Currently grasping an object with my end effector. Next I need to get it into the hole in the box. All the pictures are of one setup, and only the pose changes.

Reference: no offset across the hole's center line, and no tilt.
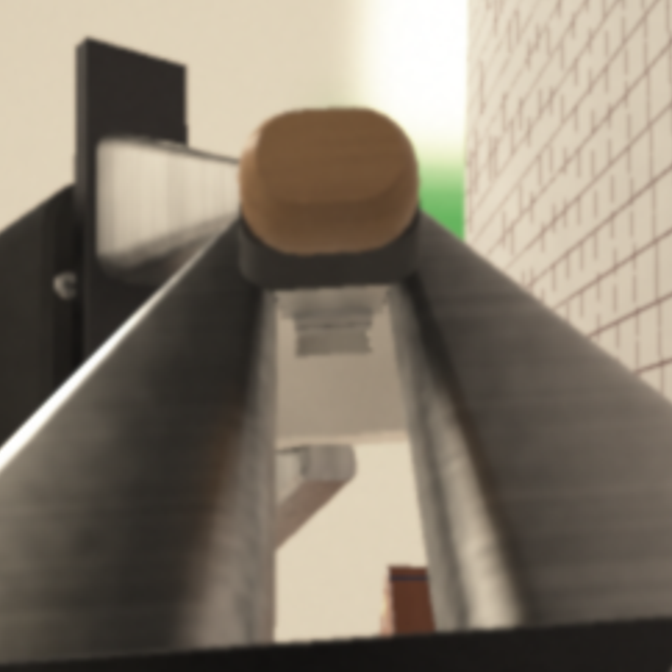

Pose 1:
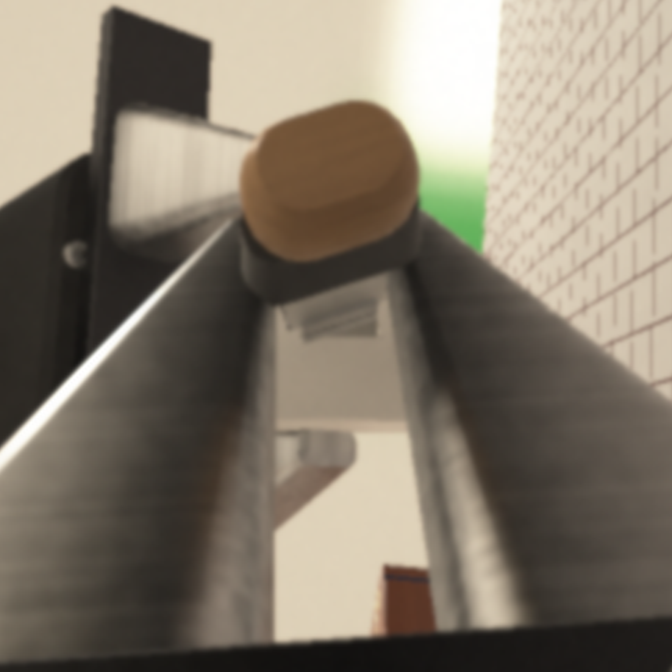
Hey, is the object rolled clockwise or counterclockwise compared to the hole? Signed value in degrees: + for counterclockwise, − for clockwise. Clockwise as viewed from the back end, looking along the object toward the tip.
19
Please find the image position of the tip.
(332, 311)

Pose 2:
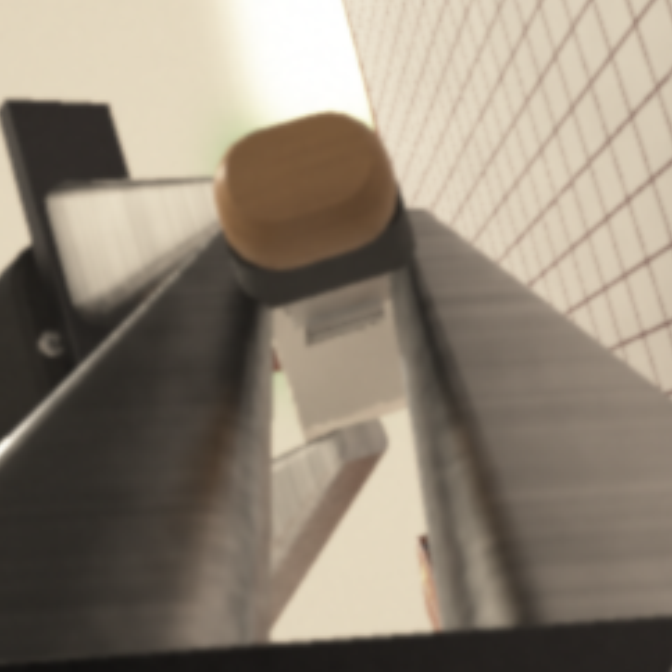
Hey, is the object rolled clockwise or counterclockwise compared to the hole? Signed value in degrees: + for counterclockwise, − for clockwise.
-2
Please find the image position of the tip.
(343, 308)

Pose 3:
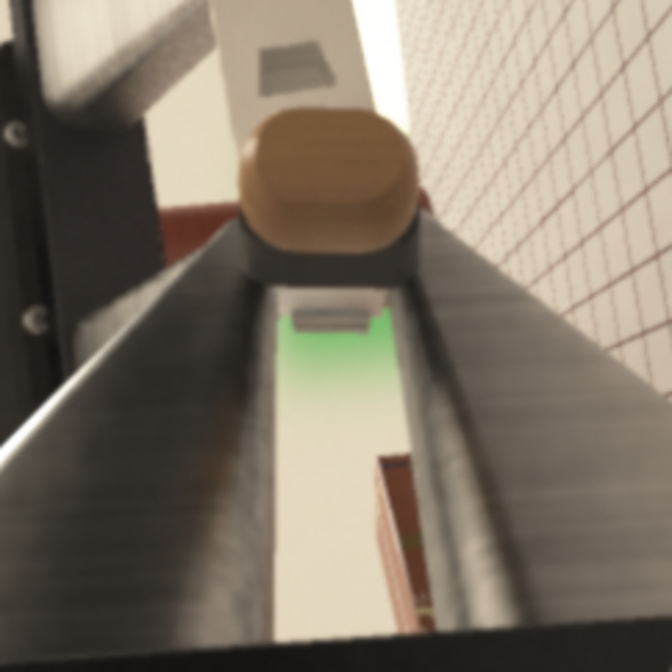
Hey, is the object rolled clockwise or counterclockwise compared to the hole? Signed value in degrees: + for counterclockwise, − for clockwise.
-12
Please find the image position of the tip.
(331, 311)

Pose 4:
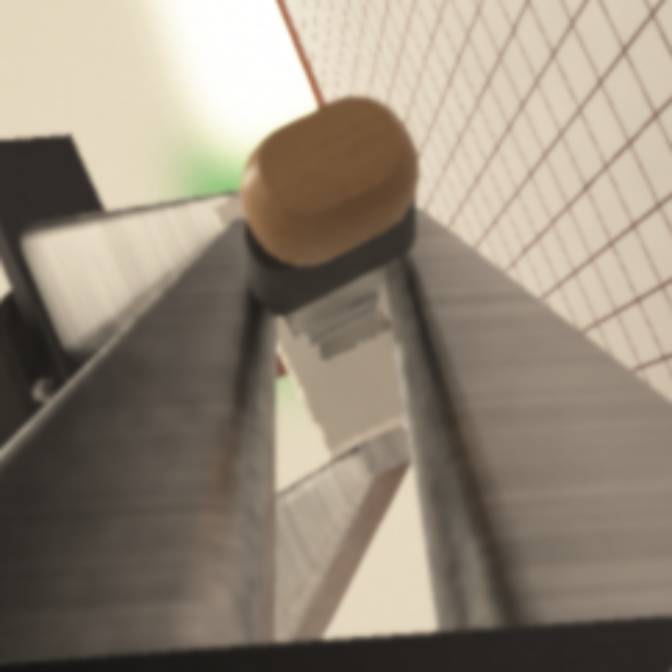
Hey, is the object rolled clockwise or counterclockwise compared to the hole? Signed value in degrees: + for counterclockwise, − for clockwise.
2
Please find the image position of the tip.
(332, 311)

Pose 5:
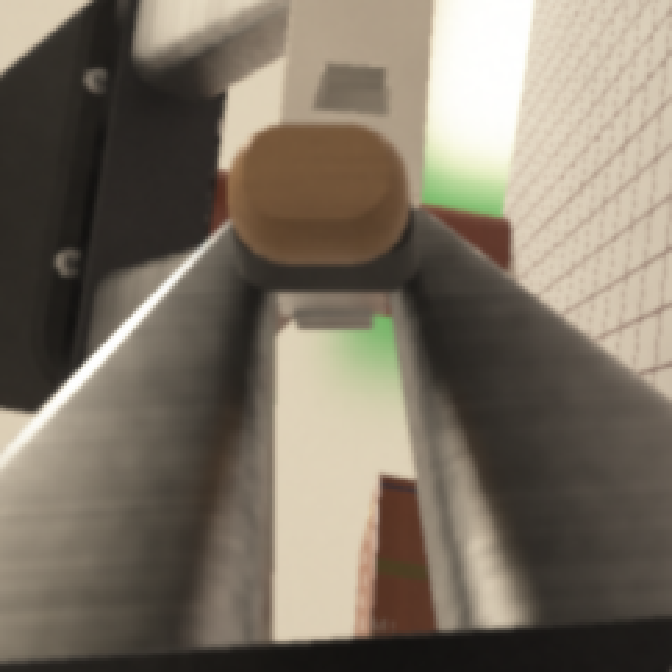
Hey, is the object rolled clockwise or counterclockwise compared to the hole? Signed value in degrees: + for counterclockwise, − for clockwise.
5
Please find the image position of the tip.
(335, 307)

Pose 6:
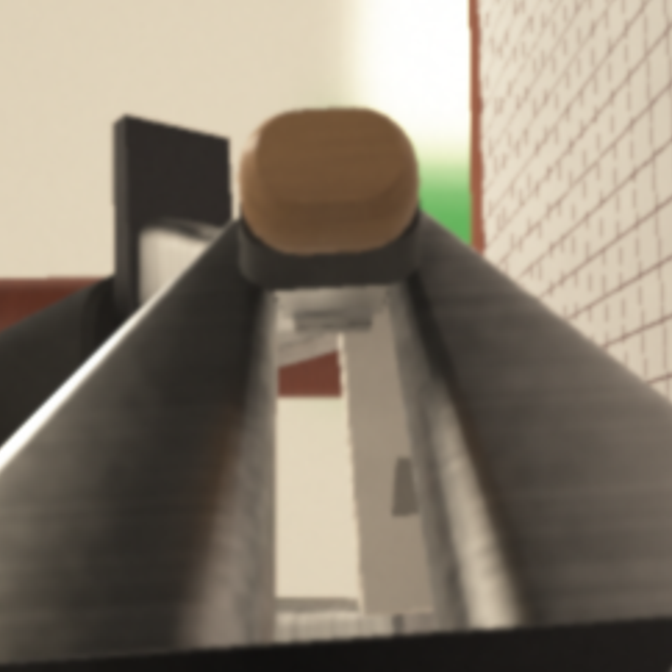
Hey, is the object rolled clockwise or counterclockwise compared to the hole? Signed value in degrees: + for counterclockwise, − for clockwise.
-1
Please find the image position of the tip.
(332, 311)

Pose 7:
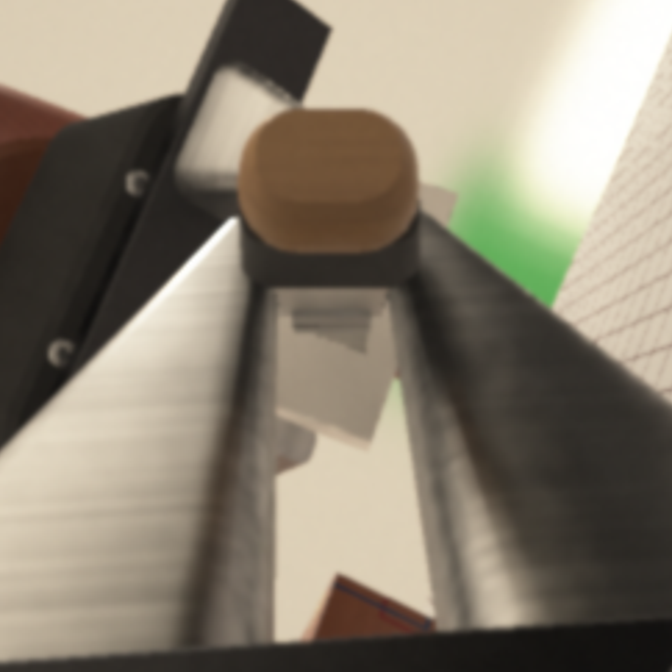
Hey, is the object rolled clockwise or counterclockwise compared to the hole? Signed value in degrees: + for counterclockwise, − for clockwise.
20
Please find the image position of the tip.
(331, 311)
